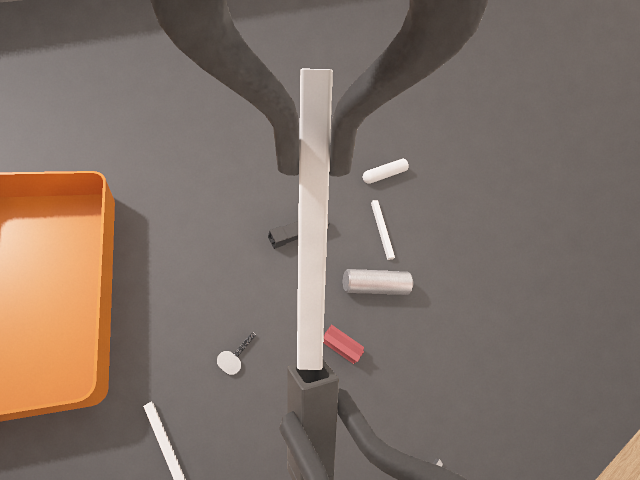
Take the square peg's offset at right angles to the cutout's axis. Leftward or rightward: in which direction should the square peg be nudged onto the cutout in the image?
Rightward
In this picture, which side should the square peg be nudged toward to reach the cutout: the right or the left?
It should be nudged toward the right.
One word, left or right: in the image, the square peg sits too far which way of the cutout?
left
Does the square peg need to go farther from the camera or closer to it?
Closer to the camera, by 2.2 mm.
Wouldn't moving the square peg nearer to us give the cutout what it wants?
Yes
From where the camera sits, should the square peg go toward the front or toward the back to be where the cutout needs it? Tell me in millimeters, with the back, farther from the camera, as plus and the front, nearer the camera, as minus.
-2.2 mm
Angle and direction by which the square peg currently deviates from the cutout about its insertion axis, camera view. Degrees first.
26° clockwise
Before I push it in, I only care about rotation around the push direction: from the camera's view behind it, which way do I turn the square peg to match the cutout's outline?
Counterclockwise
